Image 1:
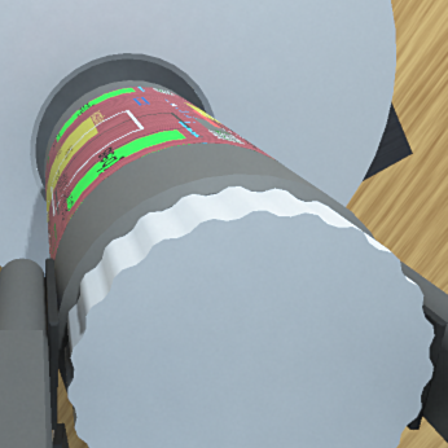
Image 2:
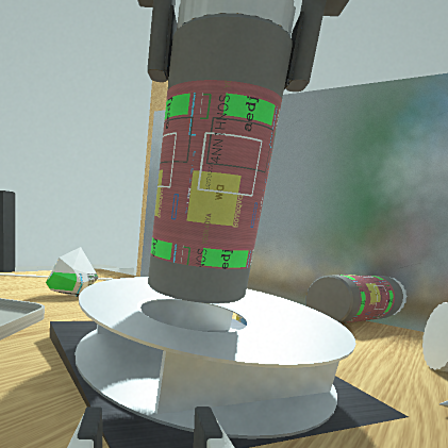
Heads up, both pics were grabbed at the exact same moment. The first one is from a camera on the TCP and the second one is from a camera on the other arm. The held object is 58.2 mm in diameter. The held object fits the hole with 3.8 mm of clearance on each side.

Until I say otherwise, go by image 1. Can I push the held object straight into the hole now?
Yes. It's lined up and straight, so push it straight in.
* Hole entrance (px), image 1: [123, 151]
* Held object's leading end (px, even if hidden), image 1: [126, 164]
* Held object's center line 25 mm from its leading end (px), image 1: [137, 183]
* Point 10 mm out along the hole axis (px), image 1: [127, 157]
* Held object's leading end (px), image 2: [195, 290]
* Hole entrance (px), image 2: [193, 312]
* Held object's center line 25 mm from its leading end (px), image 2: [201, 249]
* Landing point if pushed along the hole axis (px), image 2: [192, 312]
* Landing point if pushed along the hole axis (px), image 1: [121, 155]
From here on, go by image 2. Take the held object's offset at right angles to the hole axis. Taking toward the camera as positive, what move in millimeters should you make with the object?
-1.7 mm
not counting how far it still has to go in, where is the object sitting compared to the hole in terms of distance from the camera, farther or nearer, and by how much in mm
nearer, 1.7 mm
